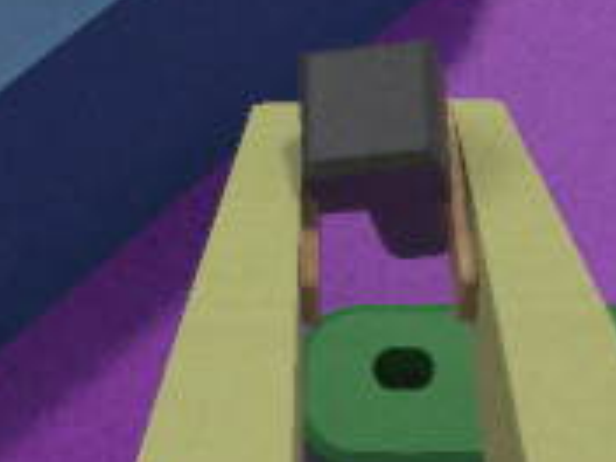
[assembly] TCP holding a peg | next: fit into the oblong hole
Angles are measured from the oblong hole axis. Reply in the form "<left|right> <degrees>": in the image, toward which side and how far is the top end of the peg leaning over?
left 10
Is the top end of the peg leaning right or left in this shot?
Left.
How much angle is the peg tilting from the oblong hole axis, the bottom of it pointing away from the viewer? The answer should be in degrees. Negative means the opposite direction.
3
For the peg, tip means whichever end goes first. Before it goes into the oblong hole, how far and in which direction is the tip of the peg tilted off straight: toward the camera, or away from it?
3° away from the camera
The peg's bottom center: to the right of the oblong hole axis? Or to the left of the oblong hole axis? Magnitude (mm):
0 mm
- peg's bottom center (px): (419, 233)
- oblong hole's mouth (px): (403, 368)
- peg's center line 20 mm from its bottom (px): (388, 156)
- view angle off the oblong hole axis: 15°
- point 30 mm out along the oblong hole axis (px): (410, 303)
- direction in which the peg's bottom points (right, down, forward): [0.19, 0.38, 0.91]
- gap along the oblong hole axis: 52 mm
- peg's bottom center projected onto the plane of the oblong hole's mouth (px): (404, 368)
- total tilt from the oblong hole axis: 10°
